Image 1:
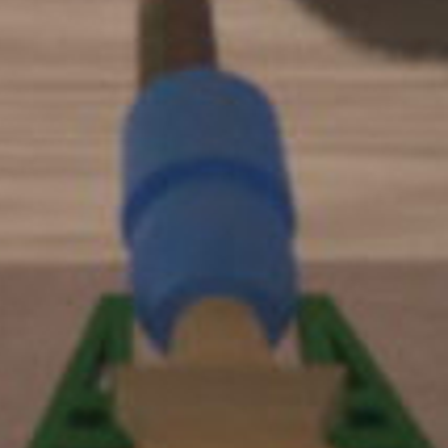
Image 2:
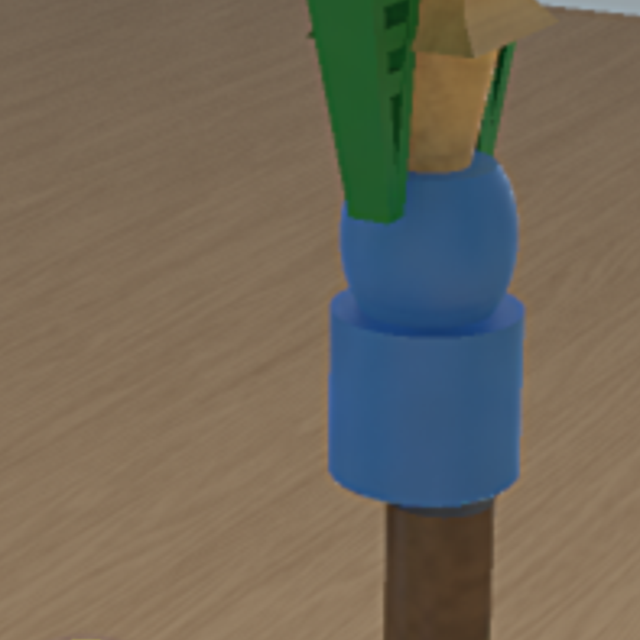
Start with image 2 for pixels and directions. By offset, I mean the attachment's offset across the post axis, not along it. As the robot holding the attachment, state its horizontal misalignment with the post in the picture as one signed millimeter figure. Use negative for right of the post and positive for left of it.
+1.8 mm
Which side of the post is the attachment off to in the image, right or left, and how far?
Left, 1.8 mm
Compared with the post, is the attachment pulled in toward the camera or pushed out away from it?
Pulled in
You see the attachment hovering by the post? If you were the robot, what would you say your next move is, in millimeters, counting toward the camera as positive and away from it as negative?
-1.8 mm
